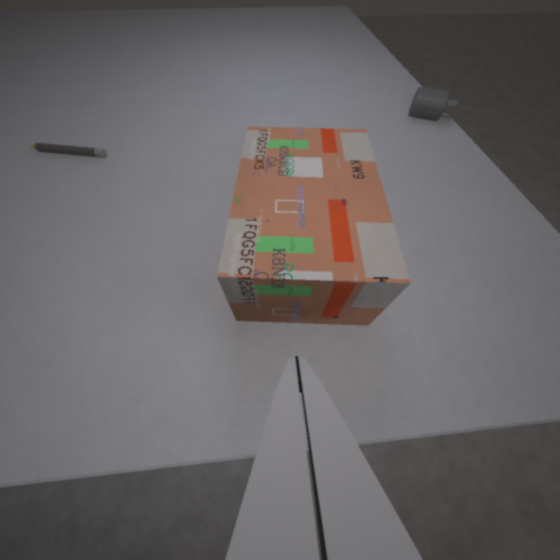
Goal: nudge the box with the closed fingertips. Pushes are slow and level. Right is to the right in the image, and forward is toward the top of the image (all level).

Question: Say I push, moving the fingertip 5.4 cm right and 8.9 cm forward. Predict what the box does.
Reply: It slides, and turns counterclockwise by about 20° (seen from above).

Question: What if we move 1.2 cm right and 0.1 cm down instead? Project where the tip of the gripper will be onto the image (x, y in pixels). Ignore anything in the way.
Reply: (317, 360)

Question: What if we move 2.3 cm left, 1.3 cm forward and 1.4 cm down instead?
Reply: (258, 344)
